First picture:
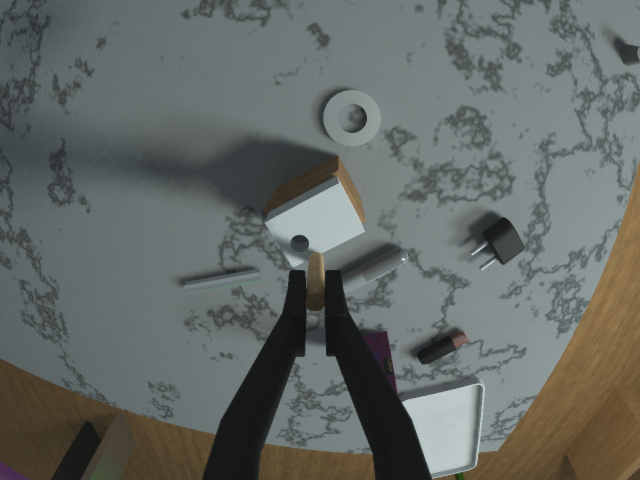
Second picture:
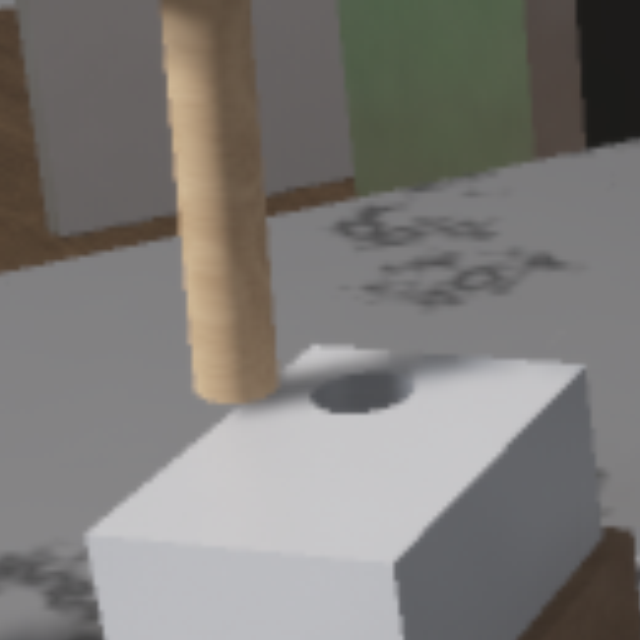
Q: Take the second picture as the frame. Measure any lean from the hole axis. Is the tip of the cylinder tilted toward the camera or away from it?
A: away
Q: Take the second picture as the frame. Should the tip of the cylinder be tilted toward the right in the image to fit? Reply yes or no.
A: yes
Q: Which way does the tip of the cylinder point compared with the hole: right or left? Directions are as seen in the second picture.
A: Left
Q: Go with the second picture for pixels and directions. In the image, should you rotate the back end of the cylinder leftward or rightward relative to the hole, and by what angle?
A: Leftward, 4.0°
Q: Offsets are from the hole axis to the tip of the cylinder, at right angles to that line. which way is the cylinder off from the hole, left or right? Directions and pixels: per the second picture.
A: left
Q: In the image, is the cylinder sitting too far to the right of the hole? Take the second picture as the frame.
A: No
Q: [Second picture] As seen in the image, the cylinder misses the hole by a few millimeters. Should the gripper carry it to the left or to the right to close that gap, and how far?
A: To the right, 13.1 mm
